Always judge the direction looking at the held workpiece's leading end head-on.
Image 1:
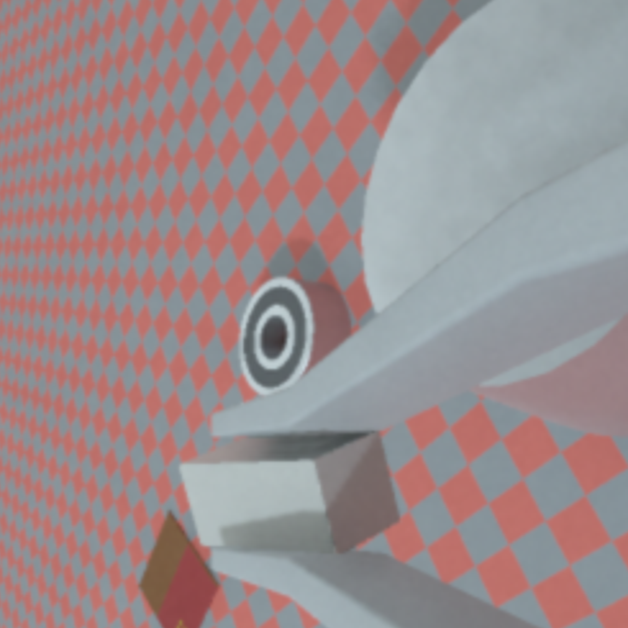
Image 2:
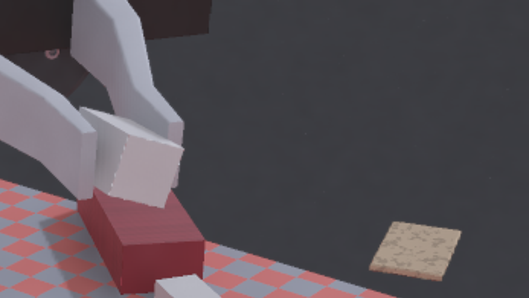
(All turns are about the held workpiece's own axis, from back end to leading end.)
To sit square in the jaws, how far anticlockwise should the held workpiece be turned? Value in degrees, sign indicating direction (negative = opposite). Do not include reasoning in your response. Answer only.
20
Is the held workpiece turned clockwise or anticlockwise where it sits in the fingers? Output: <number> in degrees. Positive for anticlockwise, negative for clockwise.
-20
